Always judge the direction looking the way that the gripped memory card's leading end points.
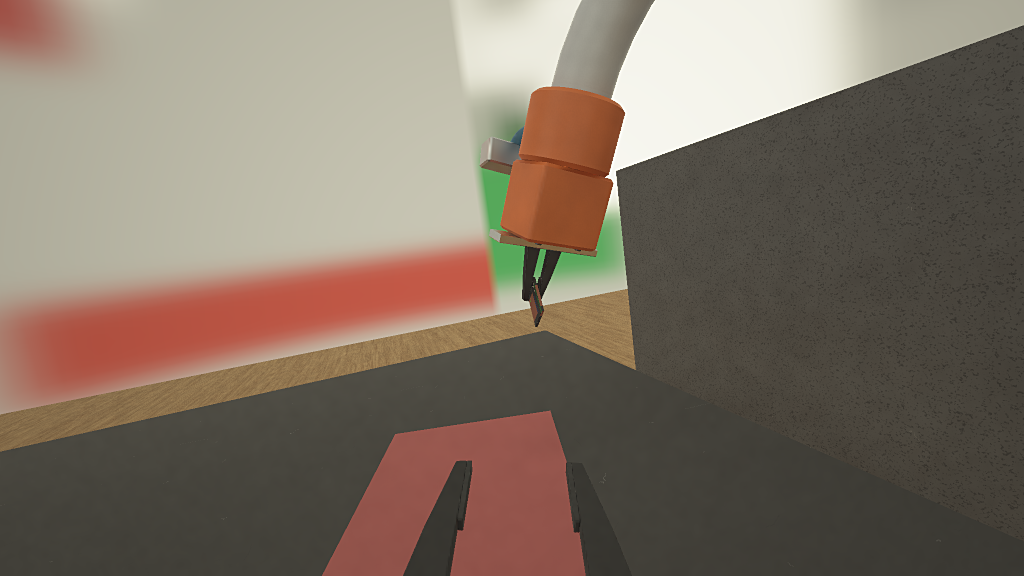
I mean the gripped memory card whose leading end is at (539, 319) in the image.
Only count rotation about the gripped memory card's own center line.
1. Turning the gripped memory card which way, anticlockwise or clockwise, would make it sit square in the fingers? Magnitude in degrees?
14.8 degrees anticlockwise
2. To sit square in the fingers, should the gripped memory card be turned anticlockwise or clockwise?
Anticlockwise
